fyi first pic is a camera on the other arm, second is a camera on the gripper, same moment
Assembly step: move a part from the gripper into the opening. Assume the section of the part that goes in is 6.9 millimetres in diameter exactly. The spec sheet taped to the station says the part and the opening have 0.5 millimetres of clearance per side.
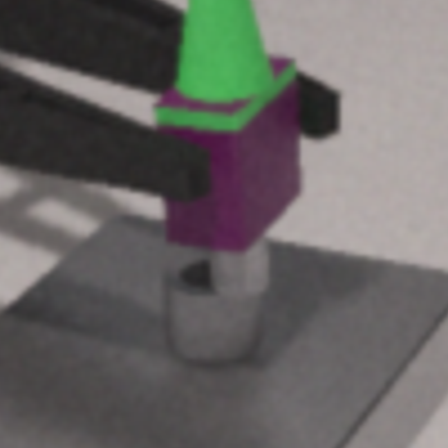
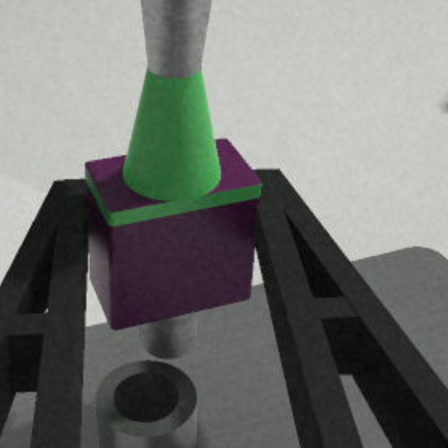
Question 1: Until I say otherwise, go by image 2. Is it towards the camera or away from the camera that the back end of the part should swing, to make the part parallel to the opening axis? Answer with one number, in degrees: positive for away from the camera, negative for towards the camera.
2
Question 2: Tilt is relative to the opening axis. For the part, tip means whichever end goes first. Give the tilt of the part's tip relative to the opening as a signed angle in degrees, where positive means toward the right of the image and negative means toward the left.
-2°
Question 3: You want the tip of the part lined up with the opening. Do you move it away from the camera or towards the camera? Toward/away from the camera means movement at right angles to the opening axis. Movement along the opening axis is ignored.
towards
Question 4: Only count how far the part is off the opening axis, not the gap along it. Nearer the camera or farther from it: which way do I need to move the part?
Nearer the camera.
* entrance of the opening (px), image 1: (211, 274)
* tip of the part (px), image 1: (240, 284)
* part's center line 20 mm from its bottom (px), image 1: (228, 125)
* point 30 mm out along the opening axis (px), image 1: (205, 34)
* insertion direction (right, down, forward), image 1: [0.01, 0.82, 0.57]
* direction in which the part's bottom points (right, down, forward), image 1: [0.06, 0.81, 0.58]
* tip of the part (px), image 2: (167, 340)
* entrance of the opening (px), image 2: (146, 396)
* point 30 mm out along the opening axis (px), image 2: (136, 183)
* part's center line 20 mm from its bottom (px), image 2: (170, 210)
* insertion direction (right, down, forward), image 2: [0.03, 0.86, 0.51]
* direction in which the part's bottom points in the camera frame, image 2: [0.00, 0.84, 0.54]
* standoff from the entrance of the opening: 2 mm
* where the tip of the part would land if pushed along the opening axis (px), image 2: (168, 352)
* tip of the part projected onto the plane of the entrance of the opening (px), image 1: (240, 300)
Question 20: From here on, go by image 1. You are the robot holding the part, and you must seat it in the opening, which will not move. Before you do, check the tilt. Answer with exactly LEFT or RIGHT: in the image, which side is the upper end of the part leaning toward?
LEFT
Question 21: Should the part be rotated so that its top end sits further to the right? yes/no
yes
